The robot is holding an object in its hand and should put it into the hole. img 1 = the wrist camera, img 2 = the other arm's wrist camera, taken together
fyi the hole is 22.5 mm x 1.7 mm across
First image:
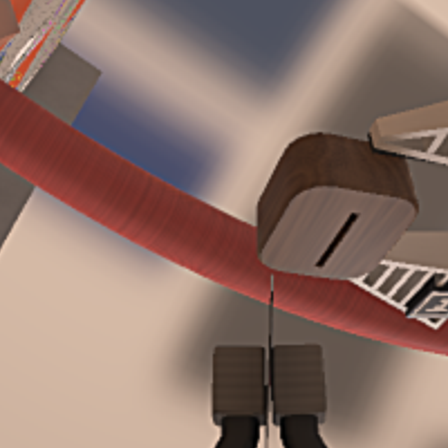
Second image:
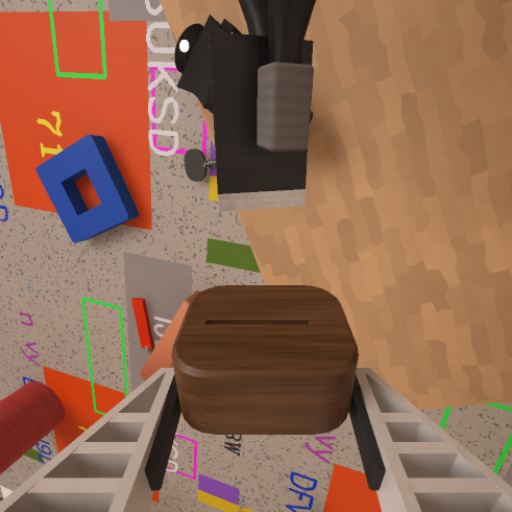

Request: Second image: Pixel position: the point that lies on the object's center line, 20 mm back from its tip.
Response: (263, 114)

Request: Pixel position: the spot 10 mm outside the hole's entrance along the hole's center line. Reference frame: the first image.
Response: (339, 275)

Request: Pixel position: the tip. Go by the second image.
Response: (263, 208)

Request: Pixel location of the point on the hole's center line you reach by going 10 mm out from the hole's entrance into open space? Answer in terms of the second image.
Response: (257, 281)

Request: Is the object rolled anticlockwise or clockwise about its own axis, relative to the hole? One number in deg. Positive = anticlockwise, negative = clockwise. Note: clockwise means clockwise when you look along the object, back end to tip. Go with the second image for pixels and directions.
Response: +19

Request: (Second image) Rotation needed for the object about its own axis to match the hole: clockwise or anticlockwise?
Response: Clockwise

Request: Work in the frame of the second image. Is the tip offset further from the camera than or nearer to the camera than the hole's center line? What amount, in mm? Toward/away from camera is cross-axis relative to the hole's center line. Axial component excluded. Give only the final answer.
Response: 17 mm further

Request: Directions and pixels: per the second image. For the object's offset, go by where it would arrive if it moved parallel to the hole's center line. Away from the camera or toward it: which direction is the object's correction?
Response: Toward the camera.

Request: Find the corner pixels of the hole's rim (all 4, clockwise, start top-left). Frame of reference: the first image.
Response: (352, 213), (358, 214), (321, 266), (315, 266)

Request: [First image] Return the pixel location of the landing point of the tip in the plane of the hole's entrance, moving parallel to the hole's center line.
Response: (270, 227)

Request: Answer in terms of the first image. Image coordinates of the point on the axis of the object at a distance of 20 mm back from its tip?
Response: (268, 386)

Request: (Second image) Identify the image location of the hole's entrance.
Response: (258, 321)

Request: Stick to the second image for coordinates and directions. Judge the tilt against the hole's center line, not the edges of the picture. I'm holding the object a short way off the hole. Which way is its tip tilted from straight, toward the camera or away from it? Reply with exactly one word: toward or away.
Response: toward

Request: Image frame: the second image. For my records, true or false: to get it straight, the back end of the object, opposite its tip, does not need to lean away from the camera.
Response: True

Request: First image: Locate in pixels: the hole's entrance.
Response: (336, 241)

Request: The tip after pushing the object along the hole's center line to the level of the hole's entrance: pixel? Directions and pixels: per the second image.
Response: (263, 283)

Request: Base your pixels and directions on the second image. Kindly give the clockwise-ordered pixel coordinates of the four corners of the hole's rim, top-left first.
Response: (207, 318), (309, 318), (310, 323), (205, 323)

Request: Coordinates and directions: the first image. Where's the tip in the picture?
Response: (272, 302)
